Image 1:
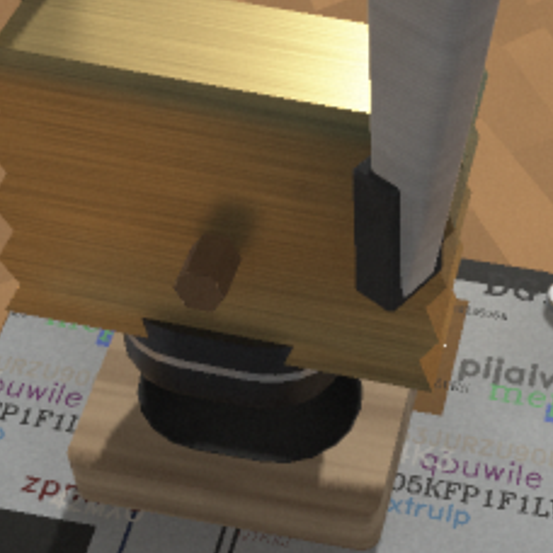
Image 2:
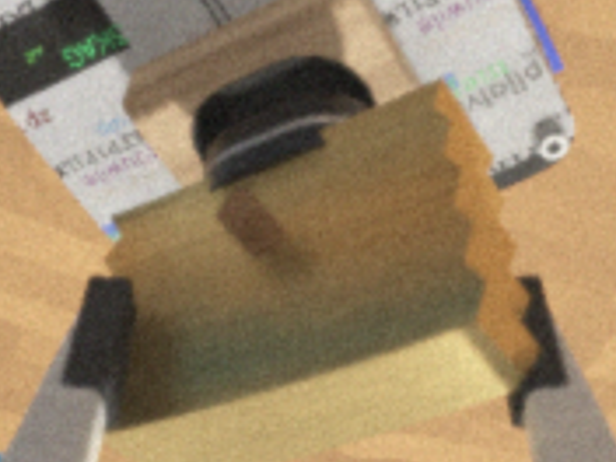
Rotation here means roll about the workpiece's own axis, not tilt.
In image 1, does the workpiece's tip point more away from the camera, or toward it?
Away
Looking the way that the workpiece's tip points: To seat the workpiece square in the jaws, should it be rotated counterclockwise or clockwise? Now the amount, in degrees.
Clockwise, 29°
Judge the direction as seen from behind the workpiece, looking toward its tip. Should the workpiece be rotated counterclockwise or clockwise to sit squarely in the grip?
Clockwise
